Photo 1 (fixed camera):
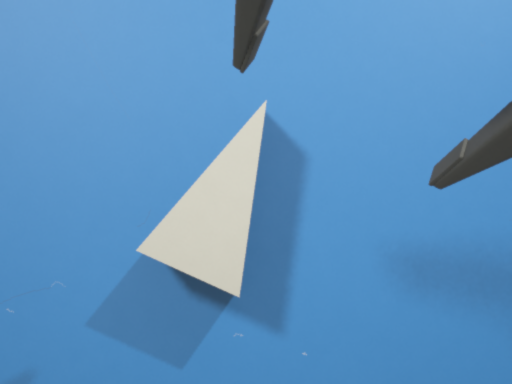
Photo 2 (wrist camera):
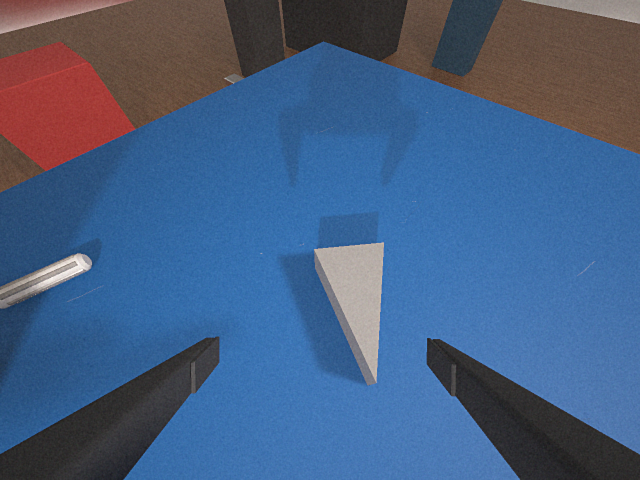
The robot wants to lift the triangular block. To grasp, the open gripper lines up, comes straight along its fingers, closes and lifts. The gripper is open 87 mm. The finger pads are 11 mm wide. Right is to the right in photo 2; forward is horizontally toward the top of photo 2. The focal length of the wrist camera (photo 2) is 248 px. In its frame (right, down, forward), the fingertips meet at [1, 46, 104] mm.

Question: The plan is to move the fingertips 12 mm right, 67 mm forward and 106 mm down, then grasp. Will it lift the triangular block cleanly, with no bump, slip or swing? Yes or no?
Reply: Yes

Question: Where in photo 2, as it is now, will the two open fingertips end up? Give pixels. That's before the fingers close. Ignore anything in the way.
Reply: [288, 290] and [382, 290]

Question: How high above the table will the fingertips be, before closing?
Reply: 19 mm
